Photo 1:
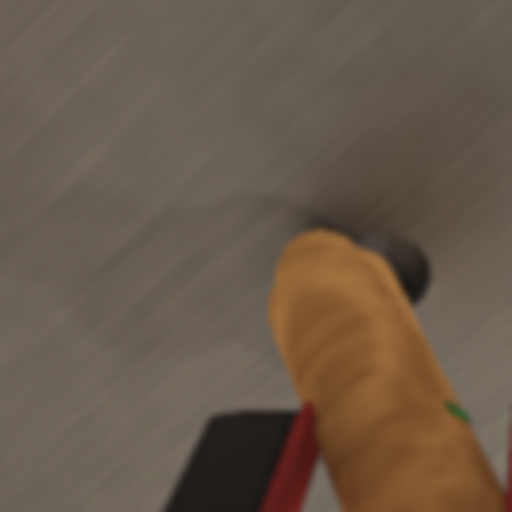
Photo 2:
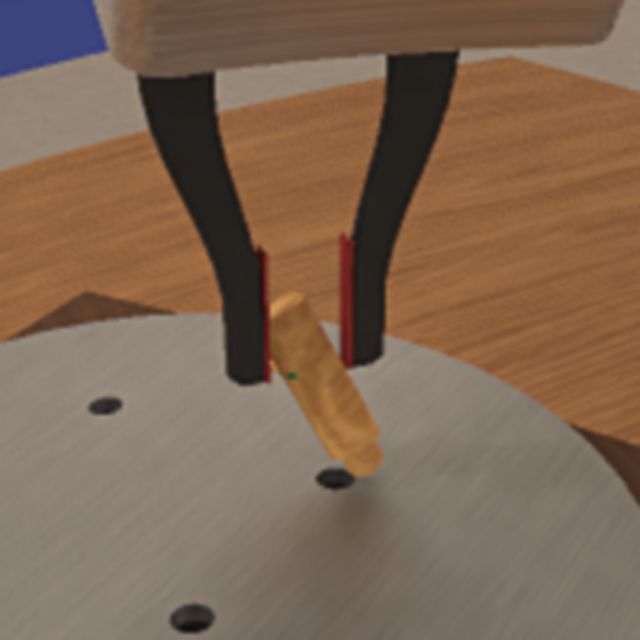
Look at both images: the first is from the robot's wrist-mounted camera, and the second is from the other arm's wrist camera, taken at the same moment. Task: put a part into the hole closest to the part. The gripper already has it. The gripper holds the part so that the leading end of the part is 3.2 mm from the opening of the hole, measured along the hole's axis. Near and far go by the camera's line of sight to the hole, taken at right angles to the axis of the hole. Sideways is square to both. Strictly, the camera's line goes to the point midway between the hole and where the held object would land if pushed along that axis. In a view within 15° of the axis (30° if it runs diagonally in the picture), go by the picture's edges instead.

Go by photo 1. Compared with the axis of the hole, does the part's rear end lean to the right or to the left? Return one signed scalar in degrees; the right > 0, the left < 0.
28

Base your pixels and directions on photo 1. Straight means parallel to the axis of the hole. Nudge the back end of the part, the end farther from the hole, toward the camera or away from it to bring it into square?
Toward the camera

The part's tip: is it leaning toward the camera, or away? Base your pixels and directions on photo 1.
toward

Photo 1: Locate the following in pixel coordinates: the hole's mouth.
[388, 273]

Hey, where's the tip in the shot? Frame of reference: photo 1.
[314, 259]

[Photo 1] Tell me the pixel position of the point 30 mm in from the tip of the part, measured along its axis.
[415, 486]

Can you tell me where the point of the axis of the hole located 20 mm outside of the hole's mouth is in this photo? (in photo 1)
[356, 371]

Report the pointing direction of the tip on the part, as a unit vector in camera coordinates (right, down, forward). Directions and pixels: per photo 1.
[-0.39, -0.62, 0.68]

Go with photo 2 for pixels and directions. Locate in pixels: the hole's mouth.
[335, 478]

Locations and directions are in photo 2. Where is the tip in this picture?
[368, 467]

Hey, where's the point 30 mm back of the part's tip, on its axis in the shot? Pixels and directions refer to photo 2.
[299, 348]

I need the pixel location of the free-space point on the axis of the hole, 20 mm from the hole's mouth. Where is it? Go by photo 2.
[335, 396]

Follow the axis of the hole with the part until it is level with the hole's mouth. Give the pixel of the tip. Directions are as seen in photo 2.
[368, 480]

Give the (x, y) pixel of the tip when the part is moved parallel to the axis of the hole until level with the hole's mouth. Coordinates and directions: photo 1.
[320, 246]

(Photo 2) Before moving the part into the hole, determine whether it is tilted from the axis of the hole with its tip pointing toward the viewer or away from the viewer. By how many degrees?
Toward, 7 degrees

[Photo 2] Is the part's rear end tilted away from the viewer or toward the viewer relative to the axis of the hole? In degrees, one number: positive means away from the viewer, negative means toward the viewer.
7
